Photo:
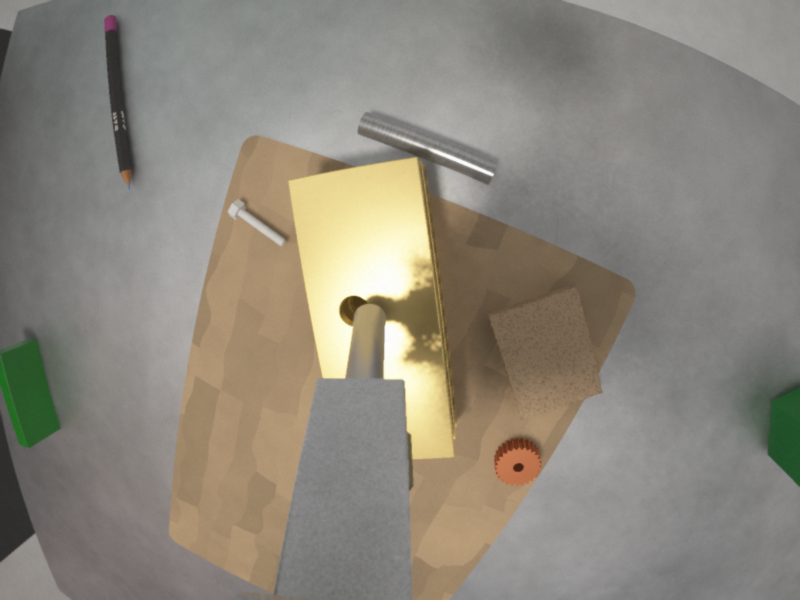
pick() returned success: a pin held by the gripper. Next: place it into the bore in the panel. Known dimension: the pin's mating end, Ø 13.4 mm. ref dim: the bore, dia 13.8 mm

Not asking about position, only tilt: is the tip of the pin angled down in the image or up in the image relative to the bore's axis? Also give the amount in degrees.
Up, 15.9 degrees

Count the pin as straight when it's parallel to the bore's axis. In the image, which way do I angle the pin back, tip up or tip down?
Tip down

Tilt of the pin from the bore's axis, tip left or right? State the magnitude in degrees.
Left, 9.0 degrees

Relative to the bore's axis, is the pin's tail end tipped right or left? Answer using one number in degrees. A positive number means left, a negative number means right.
-9.0
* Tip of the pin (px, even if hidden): [370, 315]
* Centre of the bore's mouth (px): [354, 311]
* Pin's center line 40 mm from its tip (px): [364, 374]
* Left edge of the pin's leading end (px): [359, 316]
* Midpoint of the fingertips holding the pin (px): [364, 438]
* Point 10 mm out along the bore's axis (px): [348, 317]
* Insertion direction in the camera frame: [0.16, -0.22, 0.96]
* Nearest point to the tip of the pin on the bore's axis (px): [350, 314]
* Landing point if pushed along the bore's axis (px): [373, 311]
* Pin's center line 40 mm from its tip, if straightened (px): [344, 345]
